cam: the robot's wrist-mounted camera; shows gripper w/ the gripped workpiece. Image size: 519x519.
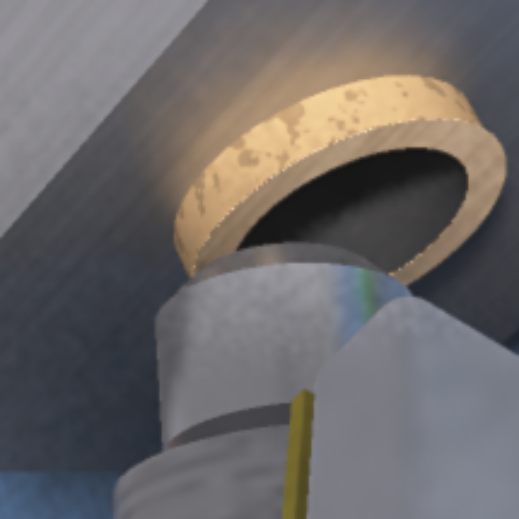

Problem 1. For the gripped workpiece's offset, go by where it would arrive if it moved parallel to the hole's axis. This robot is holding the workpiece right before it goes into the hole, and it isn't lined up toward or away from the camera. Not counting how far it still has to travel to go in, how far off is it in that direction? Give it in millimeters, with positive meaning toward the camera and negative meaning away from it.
+2.1 mm

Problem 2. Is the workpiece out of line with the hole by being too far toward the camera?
Yes

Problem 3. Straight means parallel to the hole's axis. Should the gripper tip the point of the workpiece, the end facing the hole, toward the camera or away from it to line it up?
Away from it

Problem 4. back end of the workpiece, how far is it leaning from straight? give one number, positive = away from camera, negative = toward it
+2°

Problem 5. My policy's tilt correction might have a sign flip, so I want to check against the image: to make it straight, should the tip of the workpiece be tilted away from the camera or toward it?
The tip should be tilted away from the camera.

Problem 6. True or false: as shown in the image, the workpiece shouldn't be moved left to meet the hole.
True

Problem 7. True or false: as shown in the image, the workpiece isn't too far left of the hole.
False

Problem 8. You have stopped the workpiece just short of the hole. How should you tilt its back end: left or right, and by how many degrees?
Right, 20°

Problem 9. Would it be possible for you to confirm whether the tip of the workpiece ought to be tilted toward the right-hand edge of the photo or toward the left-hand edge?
It ought to be tilted toward the left-hand edge.
